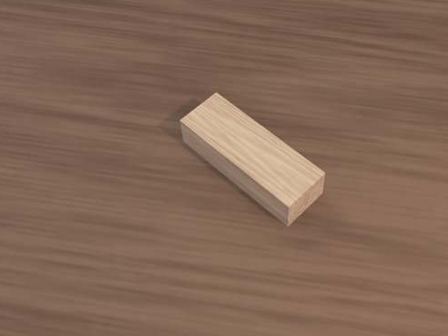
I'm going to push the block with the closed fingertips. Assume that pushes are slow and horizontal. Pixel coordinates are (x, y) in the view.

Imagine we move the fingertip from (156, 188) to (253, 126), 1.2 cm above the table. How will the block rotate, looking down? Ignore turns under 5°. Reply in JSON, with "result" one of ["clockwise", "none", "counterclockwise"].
{"result": "clockwise"}
